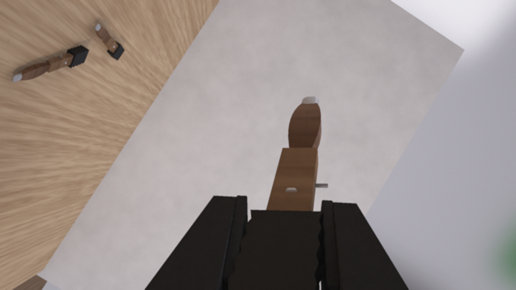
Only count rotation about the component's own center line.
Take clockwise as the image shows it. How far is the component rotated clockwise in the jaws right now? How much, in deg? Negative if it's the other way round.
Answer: -6
